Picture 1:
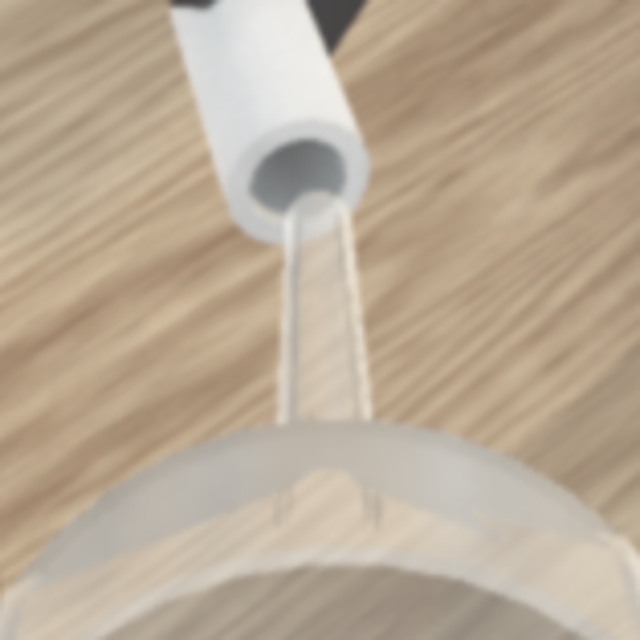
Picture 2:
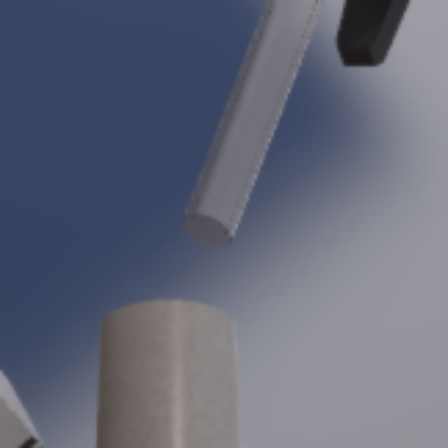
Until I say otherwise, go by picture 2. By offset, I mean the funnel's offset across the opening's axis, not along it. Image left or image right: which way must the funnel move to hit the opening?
Image left

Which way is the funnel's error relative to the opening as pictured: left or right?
Right

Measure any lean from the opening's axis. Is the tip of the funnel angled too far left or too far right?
Too far left

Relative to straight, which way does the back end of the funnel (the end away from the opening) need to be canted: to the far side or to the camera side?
Camera side

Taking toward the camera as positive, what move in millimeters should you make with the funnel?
-0.8 mm
